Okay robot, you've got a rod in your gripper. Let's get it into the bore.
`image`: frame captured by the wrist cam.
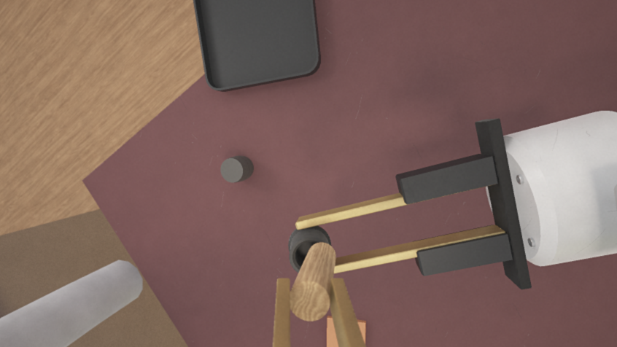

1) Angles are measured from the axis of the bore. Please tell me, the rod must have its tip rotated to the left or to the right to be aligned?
To the left.
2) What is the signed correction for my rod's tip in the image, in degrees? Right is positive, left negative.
-6°
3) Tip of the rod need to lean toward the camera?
Yes
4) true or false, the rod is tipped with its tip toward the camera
false
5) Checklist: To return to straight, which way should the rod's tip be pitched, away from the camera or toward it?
The tip should be pitched 6° toward the camera.
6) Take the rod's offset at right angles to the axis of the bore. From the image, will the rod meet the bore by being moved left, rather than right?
Yes
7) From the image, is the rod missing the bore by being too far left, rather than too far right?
No
